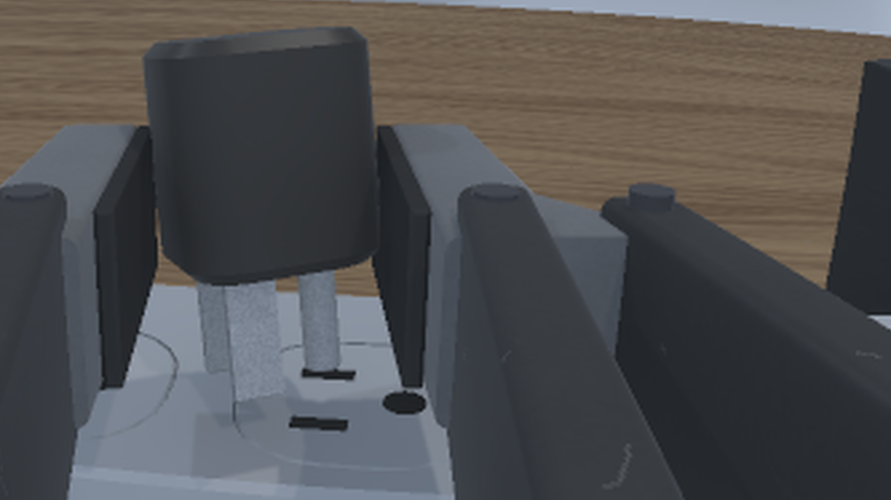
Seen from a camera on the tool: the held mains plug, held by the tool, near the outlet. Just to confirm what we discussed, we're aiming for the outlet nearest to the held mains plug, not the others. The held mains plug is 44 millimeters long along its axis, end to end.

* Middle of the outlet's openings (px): (361, 400)
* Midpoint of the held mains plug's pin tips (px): (281, 375)
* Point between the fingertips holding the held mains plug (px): (264, 196)
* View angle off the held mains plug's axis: 71°
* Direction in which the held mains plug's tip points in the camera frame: [0.08, 0.98, 0.16]
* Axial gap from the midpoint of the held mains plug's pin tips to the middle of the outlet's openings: 5.6 mm
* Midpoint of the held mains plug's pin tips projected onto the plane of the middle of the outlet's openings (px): (281, 411)
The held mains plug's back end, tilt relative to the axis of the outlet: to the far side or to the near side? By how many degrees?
Far side, 12°
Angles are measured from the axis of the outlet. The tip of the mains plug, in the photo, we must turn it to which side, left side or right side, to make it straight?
left
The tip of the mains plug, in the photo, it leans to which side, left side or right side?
right
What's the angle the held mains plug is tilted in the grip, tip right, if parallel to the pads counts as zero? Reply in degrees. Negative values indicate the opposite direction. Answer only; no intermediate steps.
+5
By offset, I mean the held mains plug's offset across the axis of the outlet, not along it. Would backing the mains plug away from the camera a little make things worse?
No
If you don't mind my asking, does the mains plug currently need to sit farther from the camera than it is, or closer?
farther
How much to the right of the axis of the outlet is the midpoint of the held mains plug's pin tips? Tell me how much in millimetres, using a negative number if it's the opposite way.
-10.7
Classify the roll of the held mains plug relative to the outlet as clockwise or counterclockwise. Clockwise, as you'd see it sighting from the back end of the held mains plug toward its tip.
Counterclockwise
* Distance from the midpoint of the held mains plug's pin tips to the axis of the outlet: 11.1 mm
